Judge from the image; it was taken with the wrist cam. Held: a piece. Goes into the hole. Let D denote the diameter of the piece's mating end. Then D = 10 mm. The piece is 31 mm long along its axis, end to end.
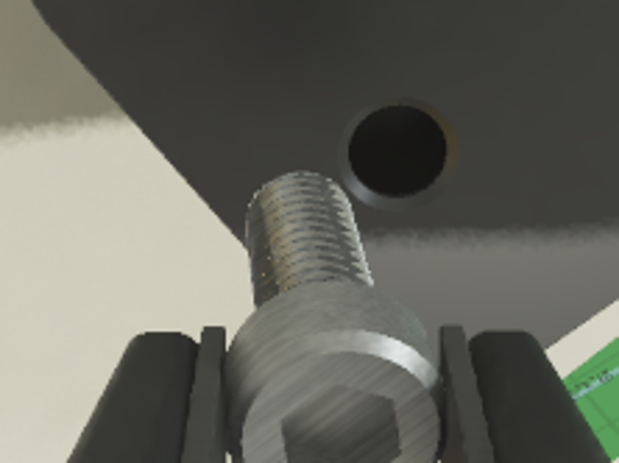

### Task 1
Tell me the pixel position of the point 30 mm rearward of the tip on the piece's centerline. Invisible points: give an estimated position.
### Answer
(339, 427)

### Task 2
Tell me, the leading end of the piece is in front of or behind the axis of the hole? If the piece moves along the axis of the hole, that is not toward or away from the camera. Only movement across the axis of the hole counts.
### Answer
in front

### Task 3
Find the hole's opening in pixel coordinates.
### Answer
(398, 155)

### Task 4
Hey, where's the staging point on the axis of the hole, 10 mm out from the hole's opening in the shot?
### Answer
(407, 192)

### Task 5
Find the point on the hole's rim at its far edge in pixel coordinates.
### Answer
(404, 200)

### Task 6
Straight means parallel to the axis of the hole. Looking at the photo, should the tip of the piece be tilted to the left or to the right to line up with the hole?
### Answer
To the right.

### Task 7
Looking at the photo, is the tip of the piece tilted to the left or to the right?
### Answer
To the left.

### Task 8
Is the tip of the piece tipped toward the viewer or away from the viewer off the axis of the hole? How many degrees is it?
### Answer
toward, 3.8 degrees

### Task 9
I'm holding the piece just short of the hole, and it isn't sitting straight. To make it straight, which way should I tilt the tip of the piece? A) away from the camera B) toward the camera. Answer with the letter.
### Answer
A

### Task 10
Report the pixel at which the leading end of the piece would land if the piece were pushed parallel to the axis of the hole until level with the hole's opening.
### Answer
(295, 128)

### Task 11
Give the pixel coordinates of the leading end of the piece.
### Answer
(298, 218)

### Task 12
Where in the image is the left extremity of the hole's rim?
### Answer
(349, 161)
